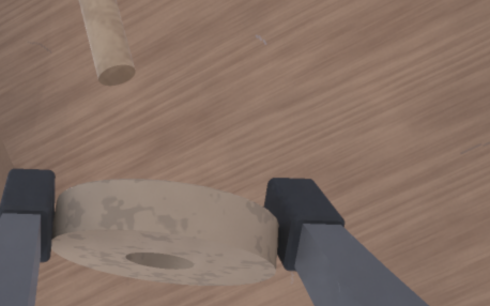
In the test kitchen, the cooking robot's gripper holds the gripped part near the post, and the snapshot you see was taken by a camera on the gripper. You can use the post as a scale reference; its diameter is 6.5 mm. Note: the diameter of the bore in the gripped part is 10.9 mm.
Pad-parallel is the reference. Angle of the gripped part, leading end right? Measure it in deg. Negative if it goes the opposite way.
7
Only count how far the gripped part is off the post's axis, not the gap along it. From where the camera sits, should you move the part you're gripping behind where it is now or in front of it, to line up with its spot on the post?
In front
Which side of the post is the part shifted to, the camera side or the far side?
The far side, 4.8 mm.
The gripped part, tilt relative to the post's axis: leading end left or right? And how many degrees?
20° right
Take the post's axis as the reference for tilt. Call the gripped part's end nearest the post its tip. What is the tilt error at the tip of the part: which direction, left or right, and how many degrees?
Right, 20°
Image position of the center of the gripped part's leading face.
[164, 215]
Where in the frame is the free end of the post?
[116, 75]
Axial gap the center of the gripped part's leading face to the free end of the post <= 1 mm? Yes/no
No
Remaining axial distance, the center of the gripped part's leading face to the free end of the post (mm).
24.7 mm
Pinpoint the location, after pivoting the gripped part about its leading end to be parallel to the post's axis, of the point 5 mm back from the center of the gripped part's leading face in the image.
[172, 245]
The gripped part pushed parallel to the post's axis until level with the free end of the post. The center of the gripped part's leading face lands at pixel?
[130, 86]
